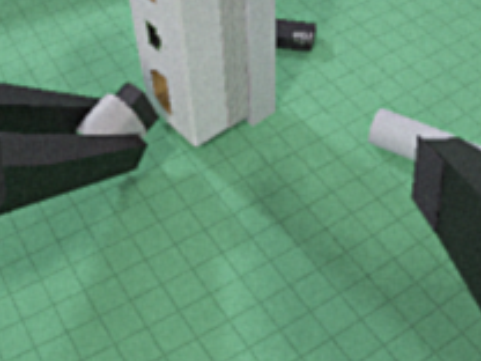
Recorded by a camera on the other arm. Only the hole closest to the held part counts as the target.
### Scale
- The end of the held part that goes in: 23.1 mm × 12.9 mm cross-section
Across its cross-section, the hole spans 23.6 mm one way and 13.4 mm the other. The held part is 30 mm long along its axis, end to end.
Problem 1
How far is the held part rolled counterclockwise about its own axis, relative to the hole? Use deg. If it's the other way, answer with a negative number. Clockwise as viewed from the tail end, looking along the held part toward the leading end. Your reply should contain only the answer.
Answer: -3

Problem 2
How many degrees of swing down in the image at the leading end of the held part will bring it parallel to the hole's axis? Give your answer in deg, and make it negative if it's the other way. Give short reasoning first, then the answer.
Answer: Leading end at x=141, y=97
20 mm back along its center line: x=112, y=132
If it were straight, that would be at x=104, y=119
The difference has a component of 14.8 px down in the image
At about 2.33 px/mm, that's 14.8 / 2.33 = 6.4 mm
Its tail end leans asin(6.4 / 20) = 19° that way, so its leading end points up in the image
Final answer: 19
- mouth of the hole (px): x=161, y=90
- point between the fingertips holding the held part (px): x=122, y=132
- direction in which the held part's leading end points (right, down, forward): [0.61, -0.74, 0.28]
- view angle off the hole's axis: 69°
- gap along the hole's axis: 10.1 mm
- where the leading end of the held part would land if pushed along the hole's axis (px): x=160, y=86
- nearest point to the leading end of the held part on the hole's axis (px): x=142, y=101
